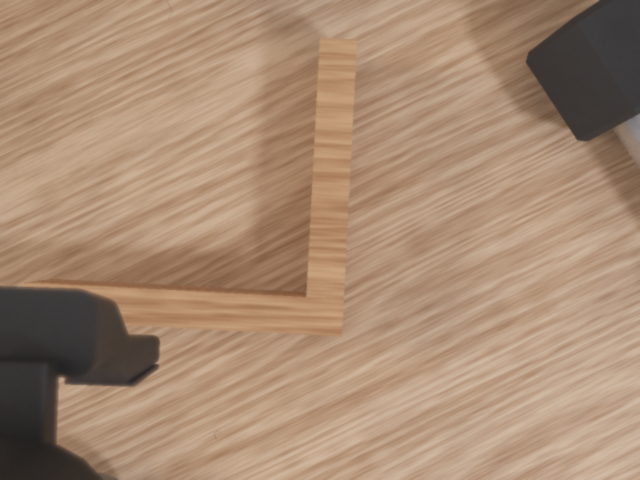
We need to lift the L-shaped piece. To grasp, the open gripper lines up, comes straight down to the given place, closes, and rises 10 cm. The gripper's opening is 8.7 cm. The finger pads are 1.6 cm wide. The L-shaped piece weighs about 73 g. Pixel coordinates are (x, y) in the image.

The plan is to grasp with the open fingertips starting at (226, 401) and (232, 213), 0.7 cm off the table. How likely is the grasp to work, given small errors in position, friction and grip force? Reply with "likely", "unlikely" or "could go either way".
likely
